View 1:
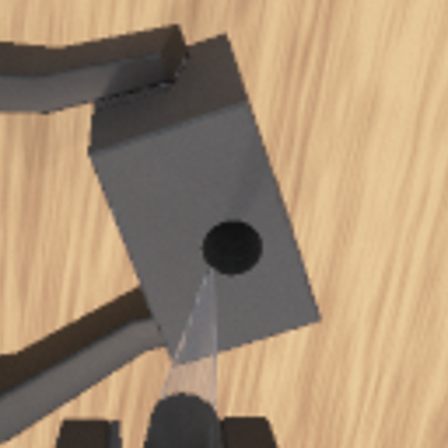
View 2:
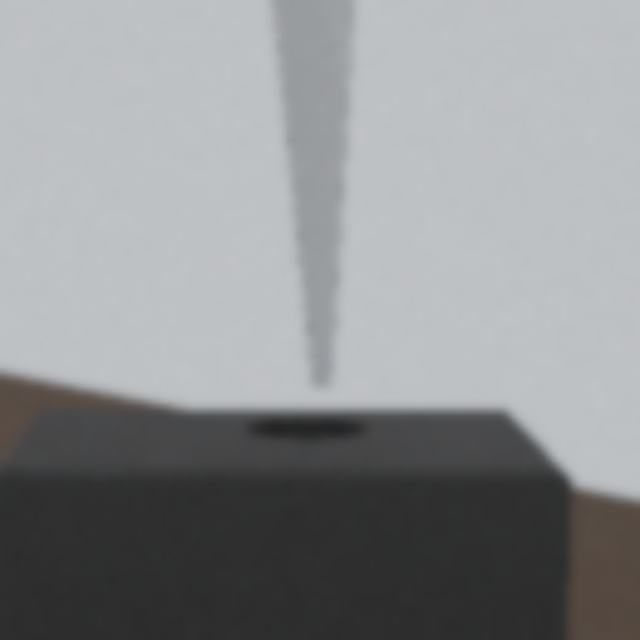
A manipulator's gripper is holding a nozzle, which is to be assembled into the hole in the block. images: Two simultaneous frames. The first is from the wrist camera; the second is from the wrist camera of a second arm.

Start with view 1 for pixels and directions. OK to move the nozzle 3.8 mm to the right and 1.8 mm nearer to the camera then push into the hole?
No. Swing the nozzle's tail end 8 degrees to the right, pivoting on its tip. Then make that move, and push it straight in.
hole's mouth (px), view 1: (232, 248)
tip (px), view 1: (212, 271)
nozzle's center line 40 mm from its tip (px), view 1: (187, 404)
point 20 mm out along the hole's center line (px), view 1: (242, 303)
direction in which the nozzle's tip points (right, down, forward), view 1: [0.12, -0.38, 0.92]
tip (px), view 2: (322, 386)
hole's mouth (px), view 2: (306, 428)
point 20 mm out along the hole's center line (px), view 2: (307, 182)
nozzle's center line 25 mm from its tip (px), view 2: (314, 67)
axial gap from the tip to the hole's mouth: 4.1 mm
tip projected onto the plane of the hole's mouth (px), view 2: (321, 437)
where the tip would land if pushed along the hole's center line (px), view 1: (210, 261)
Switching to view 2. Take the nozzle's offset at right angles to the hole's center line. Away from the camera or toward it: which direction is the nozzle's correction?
Away from the camera.
